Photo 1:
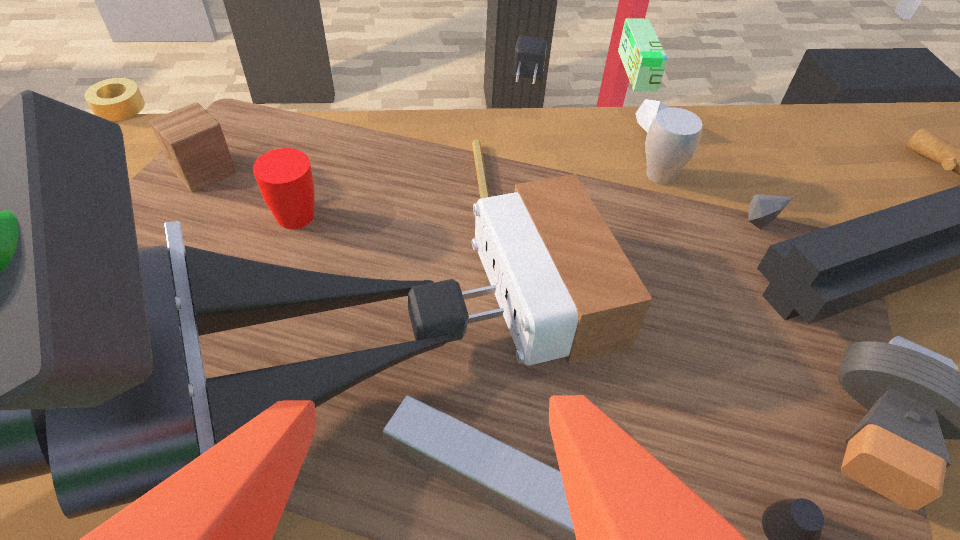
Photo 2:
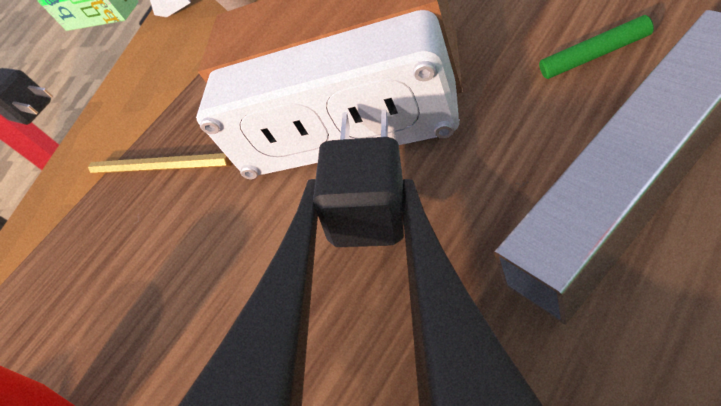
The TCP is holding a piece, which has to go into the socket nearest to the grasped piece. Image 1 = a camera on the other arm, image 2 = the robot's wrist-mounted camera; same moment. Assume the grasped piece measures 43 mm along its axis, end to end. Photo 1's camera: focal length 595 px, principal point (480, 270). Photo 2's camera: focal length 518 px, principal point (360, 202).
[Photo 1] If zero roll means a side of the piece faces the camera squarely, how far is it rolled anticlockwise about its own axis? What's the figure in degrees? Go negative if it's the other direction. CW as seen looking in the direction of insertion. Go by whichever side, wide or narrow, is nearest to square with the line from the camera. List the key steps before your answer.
Across its tip, its midline runs from (495, 287) to (503, 313)
Square to the camera, that would run from (496, 285) to (502, 314)
So it's rolled about 24° anticlockwise
Answer: 24
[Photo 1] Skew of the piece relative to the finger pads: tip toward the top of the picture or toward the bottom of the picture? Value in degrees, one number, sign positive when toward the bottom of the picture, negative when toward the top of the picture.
2
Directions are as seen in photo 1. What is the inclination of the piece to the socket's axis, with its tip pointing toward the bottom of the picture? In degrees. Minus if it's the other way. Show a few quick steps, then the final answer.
Tip at (499, 300)
30 mm back along its center line: (439, 313)
If it were straight, that would be at (439, 313)
The difference has a component of 0.0 px toward the bottom of the picture
At about 2.12 px/mm, that's 0.0 / 2.12 = 0.0 mm
Its back end leans asin(0.0 / 30) = 0° that way
Answer: 0
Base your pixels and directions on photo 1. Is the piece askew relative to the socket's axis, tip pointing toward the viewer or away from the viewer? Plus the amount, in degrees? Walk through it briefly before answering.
If it were straight, the piece would be seen about 76° from end-on
It's seen about 76° from end-on
Its back end leans 76 - 76 = 0°
Answer: 0°
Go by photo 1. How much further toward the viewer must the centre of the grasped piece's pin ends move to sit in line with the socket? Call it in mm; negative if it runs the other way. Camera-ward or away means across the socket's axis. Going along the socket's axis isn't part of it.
-1.7
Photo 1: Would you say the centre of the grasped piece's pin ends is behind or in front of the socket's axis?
in front
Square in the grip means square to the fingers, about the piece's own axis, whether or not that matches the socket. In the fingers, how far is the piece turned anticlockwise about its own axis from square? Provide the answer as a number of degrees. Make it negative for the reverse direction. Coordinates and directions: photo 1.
8
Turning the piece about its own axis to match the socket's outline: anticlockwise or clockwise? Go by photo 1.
anticlockwise
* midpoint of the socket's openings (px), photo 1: (510, 304)
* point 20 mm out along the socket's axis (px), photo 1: (471, 312)
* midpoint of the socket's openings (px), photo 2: (372, 110)
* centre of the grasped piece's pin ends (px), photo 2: (365, 116)
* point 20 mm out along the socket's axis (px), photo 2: (371, 156)
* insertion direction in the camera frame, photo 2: [0.04, -0.81, 0.58]
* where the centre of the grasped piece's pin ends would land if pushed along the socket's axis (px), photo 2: (366, 105)
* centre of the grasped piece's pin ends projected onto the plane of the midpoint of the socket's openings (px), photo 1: (510, 297)
